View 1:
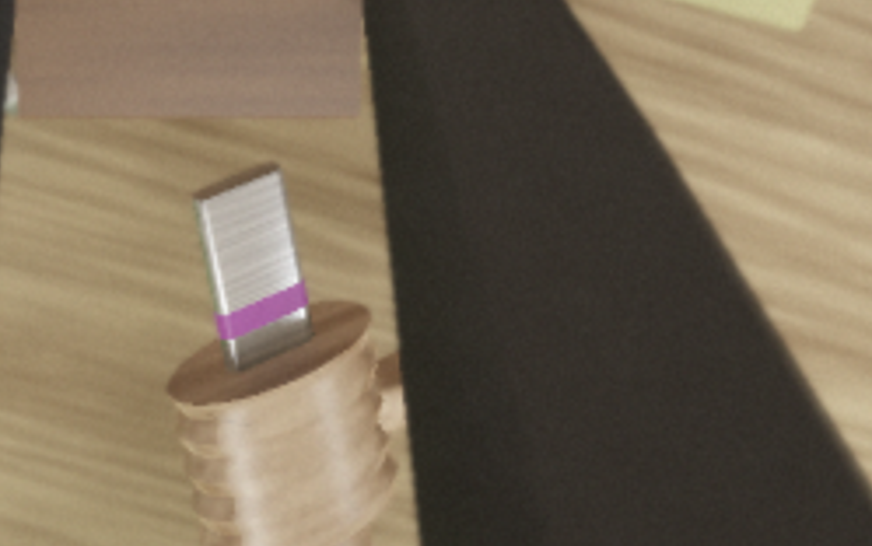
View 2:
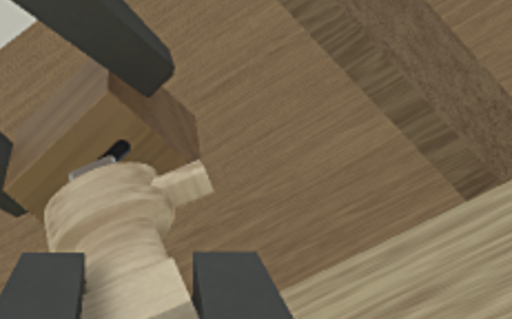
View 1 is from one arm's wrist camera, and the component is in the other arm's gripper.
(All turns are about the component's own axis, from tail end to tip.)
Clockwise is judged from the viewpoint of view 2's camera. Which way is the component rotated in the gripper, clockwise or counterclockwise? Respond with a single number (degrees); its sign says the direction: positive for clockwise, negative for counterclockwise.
-21
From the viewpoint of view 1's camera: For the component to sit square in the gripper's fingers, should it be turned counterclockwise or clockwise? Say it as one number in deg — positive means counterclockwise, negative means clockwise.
21
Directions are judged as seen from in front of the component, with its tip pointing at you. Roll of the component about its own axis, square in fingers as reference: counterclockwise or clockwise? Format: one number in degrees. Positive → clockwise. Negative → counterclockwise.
21
